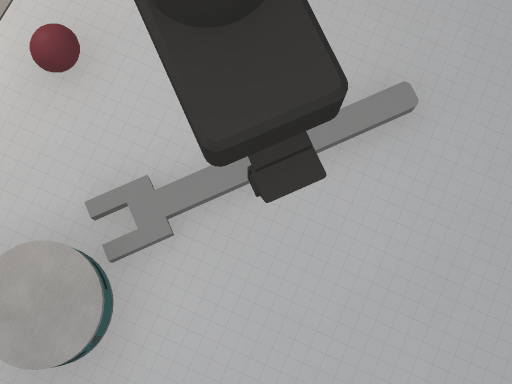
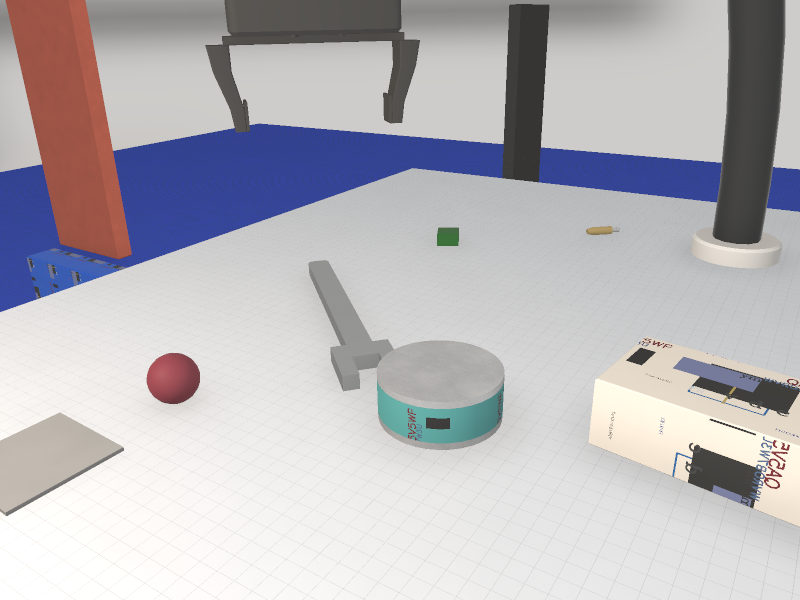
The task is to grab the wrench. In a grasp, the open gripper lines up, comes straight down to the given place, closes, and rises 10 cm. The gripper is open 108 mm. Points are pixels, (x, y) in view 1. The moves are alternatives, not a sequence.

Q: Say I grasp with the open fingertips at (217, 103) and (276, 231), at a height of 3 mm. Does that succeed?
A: Yes.

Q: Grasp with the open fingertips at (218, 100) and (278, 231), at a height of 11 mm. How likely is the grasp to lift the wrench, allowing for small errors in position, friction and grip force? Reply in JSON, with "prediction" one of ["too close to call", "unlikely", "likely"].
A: {"prediction": "too close to call"}

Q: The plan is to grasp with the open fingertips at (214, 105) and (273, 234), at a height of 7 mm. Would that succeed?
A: Yes.
